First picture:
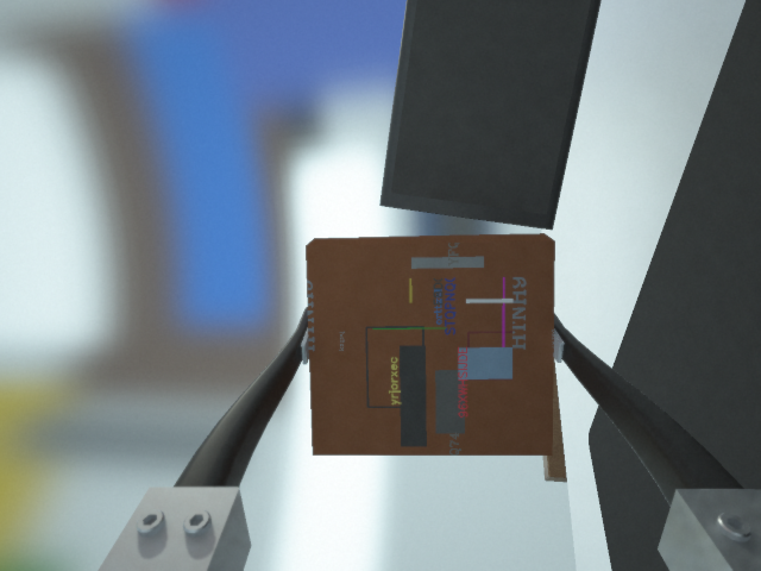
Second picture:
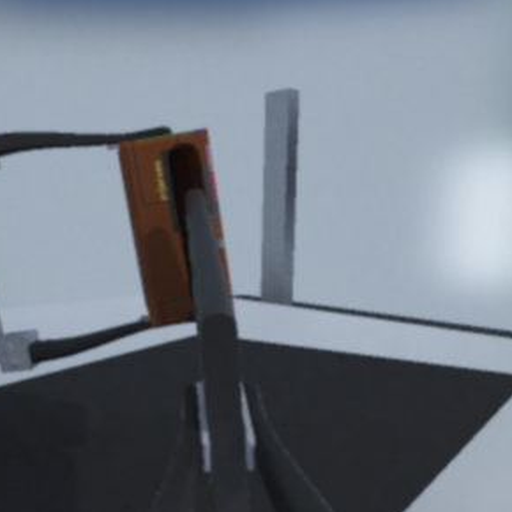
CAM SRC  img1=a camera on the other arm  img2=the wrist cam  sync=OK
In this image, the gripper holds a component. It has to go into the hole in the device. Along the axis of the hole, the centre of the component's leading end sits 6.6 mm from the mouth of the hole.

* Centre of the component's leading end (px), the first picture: x=464, y=217

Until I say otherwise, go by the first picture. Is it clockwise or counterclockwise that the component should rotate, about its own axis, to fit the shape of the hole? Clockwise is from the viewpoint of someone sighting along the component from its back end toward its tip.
Counterclockwise
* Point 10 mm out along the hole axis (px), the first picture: x=422, y=209
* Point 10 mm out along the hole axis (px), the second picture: x=198, y=228
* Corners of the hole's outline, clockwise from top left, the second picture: x=165, y=146, x=197, y=141, x=222, y=303, x=192, y=308
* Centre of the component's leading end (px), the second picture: x=200, y=265
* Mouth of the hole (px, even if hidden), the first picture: x=422, y=237

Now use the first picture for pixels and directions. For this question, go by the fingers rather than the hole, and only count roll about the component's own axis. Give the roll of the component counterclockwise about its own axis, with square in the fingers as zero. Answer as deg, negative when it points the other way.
3

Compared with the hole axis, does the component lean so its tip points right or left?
Left

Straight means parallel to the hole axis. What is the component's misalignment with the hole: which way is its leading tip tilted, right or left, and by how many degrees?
Left, 10 degrees
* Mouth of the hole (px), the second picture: x=194, y=227

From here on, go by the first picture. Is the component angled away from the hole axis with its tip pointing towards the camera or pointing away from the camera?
Away

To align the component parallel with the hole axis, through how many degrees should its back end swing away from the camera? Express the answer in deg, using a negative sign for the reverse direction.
6
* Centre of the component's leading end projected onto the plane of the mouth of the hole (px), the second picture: x=198, y=263
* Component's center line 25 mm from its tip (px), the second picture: x=202, y=284
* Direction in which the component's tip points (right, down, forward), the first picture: [-0.13, 0.97, 0.20]
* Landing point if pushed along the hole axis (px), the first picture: x=464, y=236
